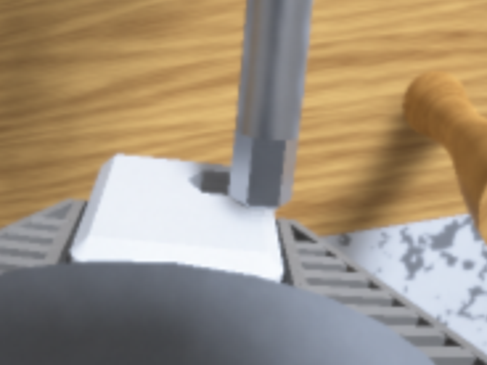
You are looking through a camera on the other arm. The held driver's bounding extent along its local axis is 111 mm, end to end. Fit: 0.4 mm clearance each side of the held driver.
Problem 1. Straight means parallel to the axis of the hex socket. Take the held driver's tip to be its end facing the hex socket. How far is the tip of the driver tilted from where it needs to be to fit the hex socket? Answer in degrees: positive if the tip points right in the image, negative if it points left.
+1.6°
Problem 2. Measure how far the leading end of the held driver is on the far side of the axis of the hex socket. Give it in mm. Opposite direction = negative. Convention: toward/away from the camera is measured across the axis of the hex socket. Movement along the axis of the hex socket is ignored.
-7.3
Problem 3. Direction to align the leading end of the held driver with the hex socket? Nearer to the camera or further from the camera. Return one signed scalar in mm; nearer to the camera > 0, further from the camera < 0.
-7.3
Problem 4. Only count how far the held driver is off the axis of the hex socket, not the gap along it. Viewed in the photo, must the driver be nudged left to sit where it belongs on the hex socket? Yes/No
Yes
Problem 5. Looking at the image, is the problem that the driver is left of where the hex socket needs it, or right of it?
It's right of it.
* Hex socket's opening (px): x=218, y=182
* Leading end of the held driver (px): x=259, y=200
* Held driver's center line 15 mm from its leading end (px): x=270, y=96
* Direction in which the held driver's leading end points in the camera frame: [-0.07, 0.96, 0.26]
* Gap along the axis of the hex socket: 1.3 mm
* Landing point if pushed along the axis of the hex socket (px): x=258, y=209
